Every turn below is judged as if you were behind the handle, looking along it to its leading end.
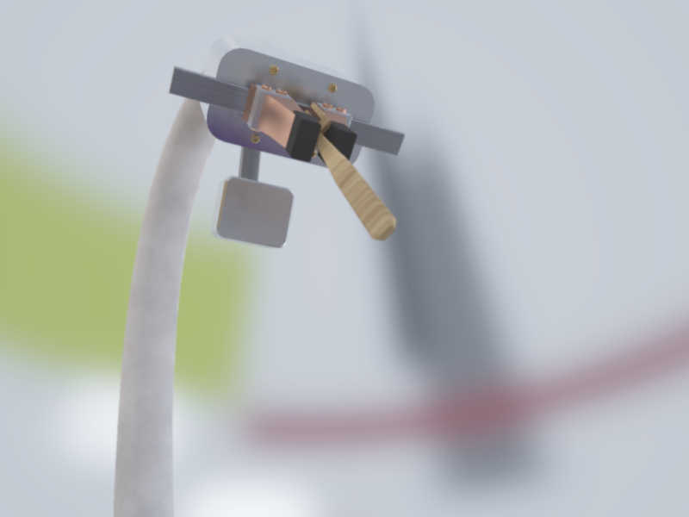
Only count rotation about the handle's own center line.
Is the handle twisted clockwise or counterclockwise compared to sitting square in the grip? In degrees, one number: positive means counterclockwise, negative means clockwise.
26
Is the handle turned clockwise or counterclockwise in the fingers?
counterclockwise
